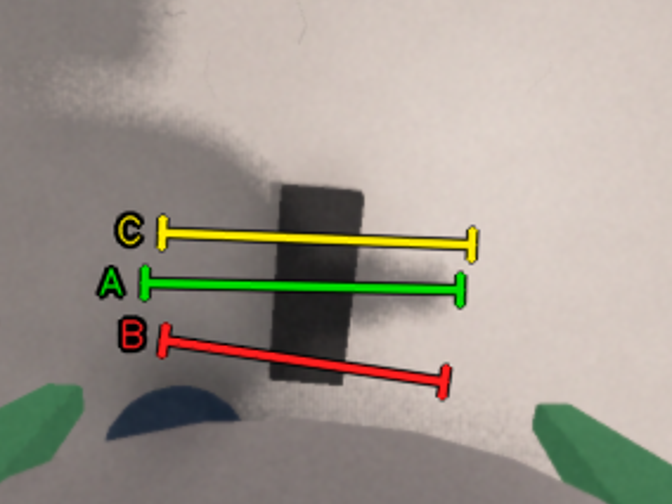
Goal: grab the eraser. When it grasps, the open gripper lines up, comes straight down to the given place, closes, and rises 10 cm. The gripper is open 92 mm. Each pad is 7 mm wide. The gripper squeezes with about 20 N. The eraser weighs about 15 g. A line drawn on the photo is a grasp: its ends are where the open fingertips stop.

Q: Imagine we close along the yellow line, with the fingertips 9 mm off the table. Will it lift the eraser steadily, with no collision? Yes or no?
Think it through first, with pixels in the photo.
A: Open fingertips: [162, 232] and [472, 244]
Way in: clear.
The fingers overlap it by 4 mm from their tips.
Width at the pads: 23 mm
Once gripped, the pads press on it head-on.
Weight: about 15 g
Center of mass: [313, 288], 16 mm horizontally from the middle of where it's gripped
The pads can hold that.
Answer: Yes
